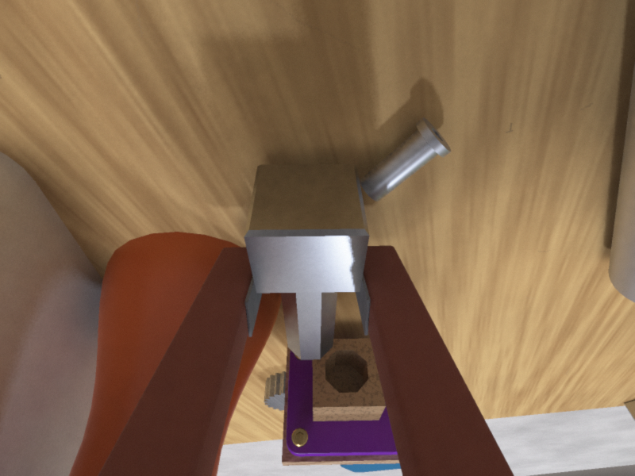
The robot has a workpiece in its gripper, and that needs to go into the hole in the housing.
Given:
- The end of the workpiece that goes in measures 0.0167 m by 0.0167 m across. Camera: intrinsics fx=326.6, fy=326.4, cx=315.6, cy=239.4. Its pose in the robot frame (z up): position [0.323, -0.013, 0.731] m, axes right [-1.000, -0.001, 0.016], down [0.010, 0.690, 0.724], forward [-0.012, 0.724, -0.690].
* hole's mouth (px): (346, 370)
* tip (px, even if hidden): (310, 339)
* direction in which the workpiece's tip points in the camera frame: [0.00, 0.69, 0.72]
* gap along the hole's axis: 15.8 mm
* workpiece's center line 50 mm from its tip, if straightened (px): (308, 252)
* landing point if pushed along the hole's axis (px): (310, 356)
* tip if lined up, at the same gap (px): (349, 353)

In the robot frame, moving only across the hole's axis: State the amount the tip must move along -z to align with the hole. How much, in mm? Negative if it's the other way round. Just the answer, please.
-5.8

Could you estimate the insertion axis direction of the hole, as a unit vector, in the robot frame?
[0.00, 1.00, 0.00]

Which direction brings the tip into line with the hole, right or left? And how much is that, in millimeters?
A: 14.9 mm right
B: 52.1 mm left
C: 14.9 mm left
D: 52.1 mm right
A

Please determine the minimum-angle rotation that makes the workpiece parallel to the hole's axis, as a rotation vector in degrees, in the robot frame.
[0, 0, 0]

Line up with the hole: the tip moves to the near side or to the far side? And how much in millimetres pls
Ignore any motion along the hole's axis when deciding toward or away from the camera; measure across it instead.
near side, 4.2 mm

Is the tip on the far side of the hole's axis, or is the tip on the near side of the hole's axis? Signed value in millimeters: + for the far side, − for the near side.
4.2
